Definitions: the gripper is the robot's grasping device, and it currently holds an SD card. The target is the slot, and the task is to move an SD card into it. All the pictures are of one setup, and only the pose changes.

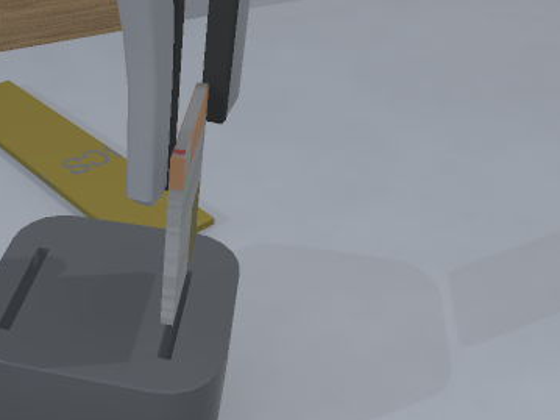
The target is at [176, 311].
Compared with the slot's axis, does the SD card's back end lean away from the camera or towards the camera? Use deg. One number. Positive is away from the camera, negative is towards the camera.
0
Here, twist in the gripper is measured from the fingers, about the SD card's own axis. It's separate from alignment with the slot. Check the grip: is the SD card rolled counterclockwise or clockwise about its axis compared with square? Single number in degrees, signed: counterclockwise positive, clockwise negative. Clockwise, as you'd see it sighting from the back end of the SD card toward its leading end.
13
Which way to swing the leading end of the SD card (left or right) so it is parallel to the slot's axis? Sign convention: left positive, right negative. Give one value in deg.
0
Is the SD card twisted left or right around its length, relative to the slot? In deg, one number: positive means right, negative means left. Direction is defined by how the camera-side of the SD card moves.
0
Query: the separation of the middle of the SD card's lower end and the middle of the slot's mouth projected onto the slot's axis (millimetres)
7.8 mm

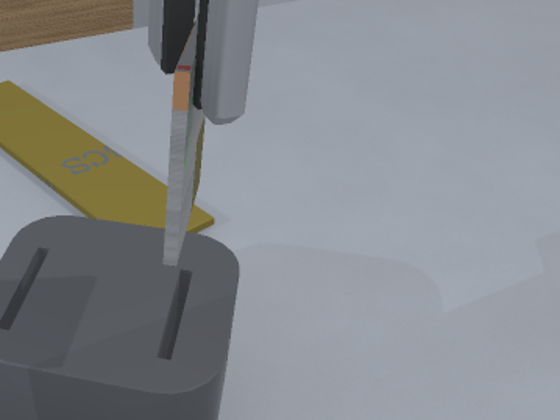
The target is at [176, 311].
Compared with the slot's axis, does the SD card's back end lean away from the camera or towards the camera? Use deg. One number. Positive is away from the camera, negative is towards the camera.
0
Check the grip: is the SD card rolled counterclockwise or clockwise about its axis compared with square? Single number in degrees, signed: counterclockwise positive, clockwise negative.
-32
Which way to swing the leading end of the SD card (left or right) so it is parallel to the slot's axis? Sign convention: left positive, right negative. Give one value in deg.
0
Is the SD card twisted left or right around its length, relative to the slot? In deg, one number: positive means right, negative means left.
0
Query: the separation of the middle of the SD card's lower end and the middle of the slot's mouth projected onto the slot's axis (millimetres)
20.4 mm

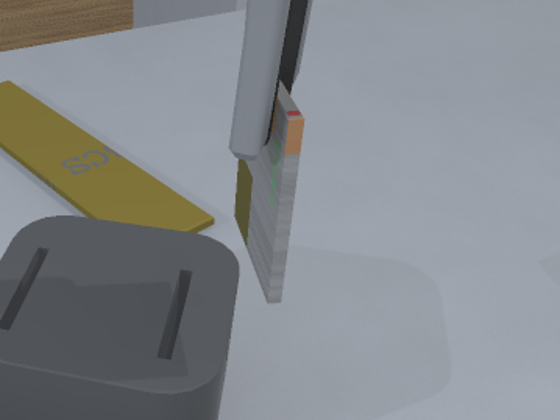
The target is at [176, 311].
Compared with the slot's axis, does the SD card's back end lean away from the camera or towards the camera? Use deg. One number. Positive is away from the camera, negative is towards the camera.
0
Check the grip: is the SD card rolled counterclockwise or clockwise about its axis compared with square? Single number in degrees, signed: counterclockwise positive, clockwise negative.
27
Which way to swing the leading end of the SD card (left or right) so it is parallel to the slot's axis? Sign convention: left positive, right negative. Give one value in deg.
3
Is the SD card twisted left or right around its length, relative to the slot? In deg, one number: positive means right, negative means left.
18
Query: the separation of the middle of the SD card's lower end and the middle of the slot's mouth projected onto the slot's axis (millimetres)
14.8 mm

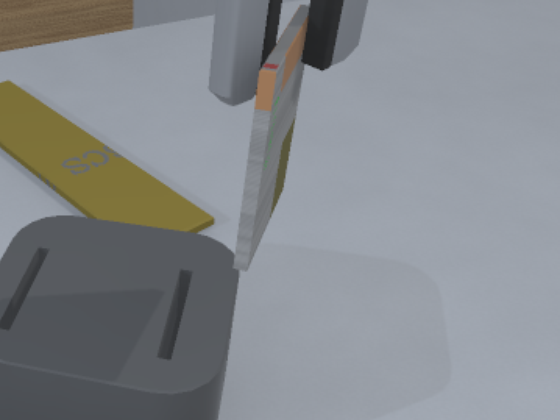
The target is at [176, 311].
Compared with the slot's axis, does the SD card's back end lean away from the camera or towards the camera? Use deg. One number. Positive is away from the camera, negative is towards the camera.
0
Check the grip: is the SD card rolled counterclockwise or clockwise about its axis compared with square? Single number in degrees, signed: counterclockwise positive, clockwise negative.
29
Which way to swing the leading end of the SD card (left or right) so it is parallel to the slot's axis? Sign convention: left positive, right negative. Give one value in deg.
0
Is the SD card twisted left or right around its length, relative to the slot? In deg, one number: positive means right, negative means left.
-9
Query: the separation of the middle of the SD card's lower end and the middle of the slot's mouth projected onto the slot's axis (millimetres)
21.7 mm

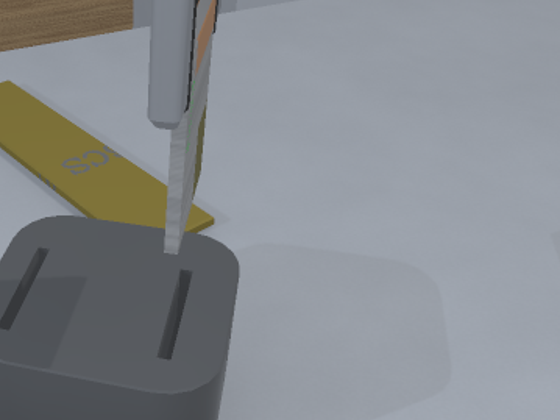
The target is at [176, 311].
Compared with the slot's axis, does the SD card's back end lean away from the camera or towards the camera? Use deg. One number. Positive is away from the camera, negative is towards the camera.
0
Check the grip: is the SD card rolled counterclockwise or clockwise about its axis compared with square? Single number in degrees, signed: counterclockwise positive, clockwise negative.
0
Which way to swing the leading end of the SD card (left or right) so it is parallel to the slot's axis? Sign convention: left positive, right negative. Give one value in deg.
0
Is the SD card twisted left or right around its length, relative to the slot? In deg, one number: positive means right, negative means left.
0
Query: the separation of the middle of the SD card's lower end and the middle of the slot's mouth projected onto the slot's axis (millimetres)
22.7 mm

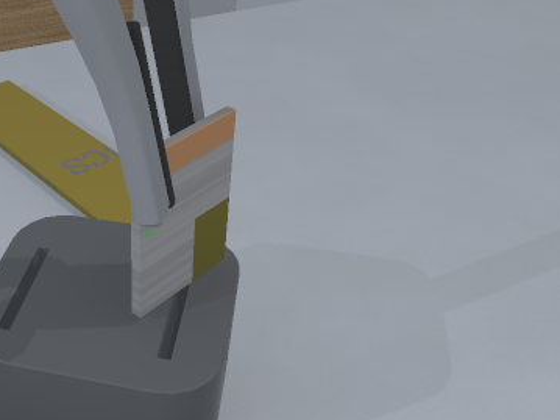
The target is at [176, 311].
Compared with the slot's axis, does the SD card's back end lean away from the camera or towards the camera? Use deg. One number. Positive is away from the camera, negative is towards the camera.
2
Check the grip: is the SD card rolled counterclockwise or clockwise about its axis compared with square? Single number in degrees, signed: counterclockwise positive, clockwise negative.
-25
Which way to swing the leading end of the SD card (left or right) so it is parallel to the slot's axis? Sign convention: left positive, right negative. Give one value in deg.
2
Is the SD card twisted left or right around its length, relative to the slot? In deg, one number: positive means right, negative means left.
-31
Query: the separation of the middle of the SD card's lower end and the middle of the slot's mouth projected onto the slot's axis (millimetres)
1.6 mm

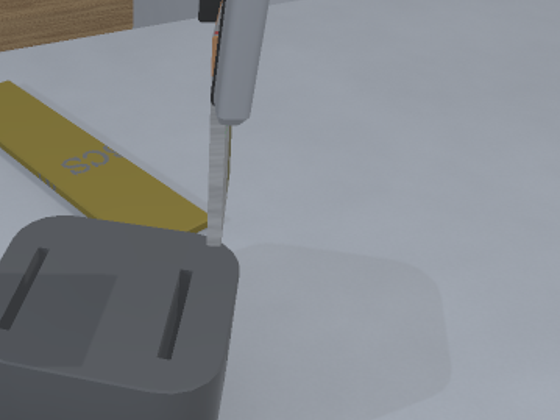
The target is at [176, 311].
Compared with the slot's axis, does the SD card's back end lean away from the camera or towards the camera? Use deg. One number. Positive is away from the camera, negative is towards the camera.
5
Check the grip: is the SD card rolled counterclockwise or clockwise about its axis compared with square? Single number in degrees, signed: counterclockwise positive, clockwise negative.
-9
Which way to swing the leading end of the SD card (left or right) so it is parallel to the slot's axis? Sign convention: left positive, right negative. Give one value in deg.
3
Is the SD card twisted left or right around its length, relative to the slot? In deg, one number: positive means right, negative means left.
3
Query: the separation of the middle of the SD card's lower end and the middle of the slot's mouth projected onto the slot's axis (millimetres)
22.9 mm

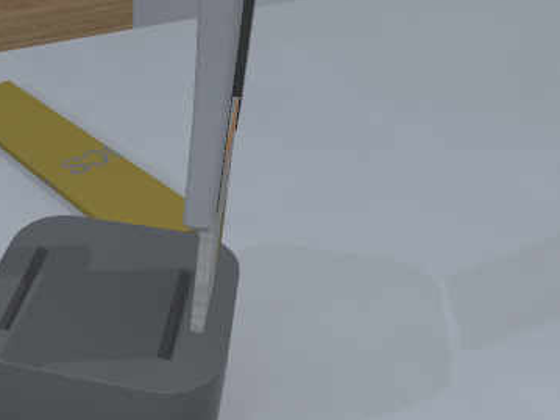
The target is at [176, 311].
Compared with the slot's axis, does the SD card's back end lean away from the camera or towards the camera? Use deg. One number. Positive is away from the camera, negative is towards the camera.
2
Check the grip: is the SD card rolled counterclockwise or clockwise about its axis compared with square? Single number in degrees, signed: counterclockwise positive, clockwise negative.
0
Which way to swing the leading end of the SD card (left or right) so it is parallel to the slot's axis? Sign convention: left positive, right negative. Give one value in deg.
0
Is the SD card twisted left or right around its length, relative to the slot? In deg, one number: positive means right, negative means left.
0
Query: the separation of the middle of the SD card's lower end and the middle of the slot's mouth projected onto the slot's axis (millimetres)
4.7 mm
